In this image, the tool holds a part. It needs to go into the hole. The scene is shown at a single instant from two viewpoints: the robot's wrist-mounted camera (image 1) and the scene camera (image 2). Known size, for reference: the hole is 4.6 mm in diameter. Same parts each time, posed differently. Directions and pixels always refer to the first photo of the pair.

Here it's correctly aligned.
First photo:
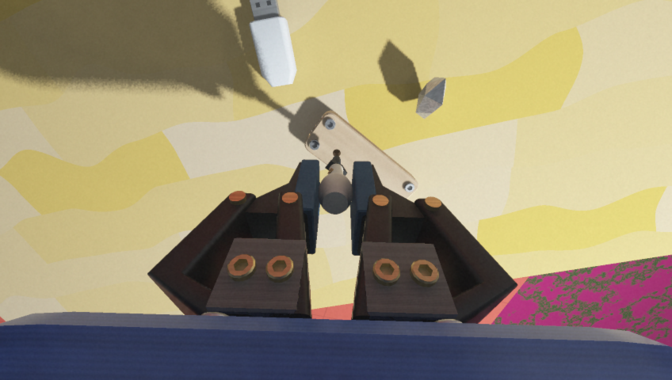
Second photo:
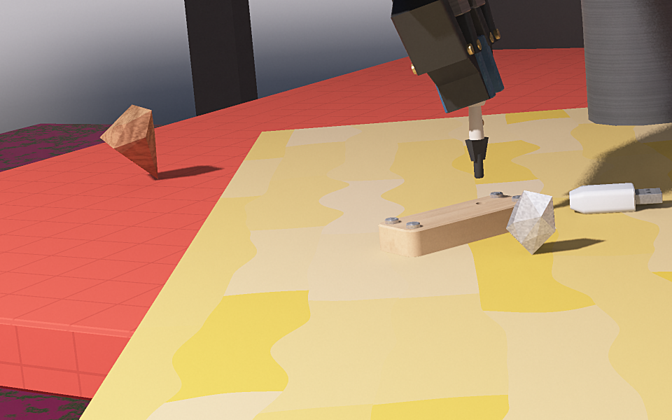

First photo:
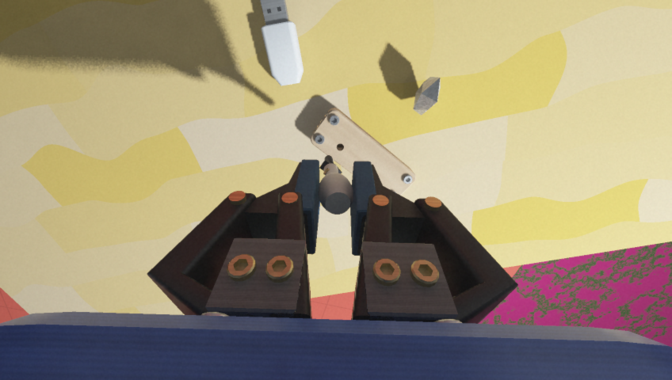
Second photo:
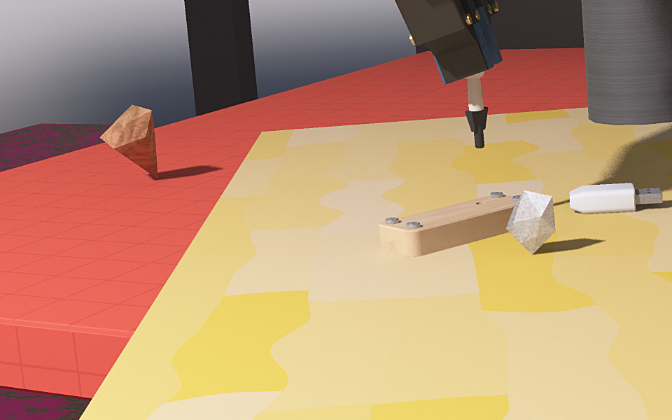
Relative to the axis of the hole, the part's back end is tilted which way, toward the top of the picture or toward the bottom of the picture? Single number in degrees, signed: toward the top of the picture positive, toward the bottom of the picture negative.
0
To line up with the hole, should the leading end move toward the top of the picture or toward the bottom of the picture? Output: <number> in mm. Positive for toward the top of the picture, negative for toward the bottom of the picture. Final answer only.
0
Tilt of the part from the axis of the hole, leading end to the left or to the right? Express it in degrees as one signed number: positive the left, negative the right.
+6
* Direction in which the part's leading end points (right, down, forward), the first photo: [-0.09, -0.42, 0.90]

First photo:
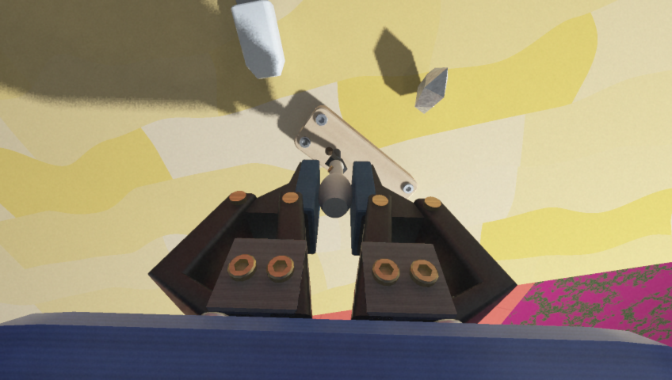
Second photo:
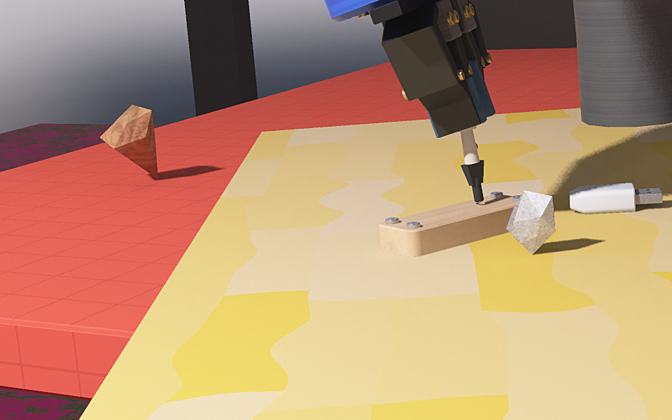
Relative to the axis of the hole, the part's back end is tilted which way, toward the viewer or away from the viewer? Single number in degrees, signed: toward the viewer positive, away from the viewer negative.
-7
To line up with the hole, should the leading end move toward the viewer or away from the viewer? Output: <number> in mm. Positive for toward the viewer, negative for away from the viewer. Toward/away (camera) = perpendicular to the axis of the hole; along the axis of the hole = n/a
-1
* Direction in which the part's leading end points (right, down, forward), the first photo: [0.01, -0.52, 0.86]
